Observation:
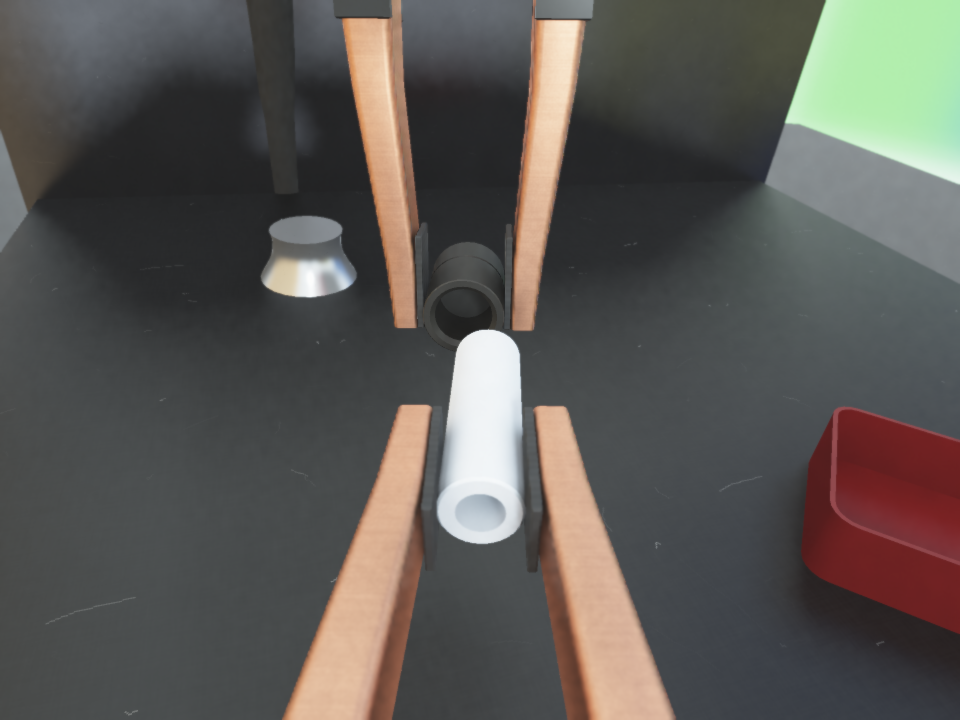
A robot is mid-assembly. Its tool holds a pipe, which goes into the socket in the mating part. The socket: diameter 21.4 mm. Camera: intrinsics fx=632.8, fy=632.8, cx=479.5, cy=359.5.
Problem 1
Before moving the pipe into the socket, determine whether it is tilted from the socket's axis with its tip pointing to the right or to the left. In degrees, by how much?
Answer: 0 deg
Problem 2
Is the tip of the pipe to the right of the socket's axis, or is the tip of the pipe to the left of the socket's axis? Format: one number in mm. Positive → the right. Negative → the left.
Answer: 9.7
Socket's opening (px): [463, 317]
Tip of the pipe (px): [487, 357]
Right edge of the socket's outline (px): [492, 320]
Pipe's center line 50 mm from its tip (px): [483, 454]
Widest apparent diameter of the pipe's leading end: 63 px
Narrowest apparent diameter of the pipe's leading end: 54 px
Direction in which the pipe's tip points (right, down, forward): [0.03, -0.51, 0.86]
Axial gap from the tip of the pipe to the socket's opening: 28.8 mm
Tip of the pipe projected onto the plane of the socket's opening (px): [489, 318]
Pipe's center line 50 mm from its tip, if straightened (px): [483, 454]
